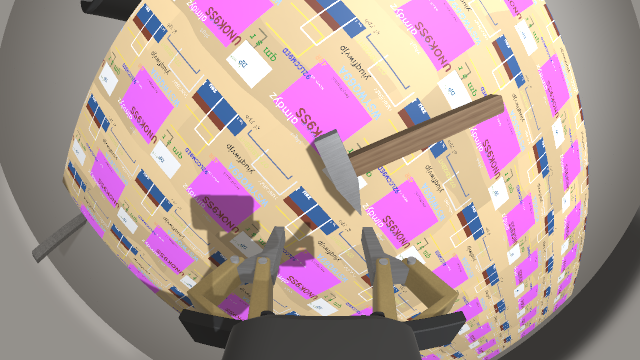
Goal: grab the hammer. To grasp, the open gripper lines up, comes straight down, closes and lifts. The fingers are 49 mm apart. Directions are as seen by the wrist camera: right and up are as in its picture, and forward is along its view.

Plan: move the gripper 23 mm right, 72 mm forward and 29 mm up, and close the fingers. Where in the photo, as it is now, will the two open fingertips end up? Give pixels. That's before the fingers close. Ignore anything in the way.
[320, 185] and [372, 185]

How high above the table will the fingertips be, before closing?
31 mm

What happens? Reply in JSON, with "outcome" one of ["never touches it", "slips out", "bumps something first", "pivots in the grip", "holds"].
{"outcome": "never touches it"}
